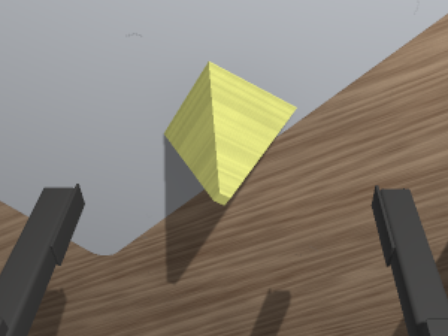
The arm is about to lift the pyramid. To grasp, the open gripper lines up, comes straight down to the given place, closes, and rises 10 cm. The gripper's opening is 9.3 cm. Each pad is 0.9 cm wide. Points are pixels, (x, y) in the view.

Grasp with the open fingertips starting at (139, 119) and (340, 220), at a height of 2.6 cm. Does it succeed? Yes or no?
Yes
